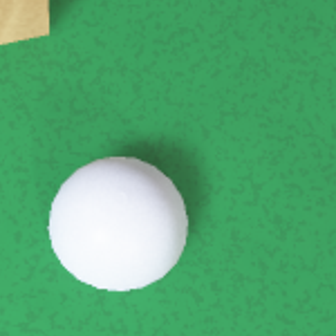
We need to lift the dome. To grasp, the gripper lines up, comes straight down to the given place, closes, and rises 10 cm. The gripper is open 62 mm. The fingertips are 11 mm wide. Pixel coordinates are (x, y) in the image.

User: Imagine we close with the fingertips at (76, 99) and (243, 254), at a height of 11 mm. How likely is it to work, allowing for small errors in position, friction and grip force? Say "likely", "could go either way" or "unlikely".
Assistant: unlikely
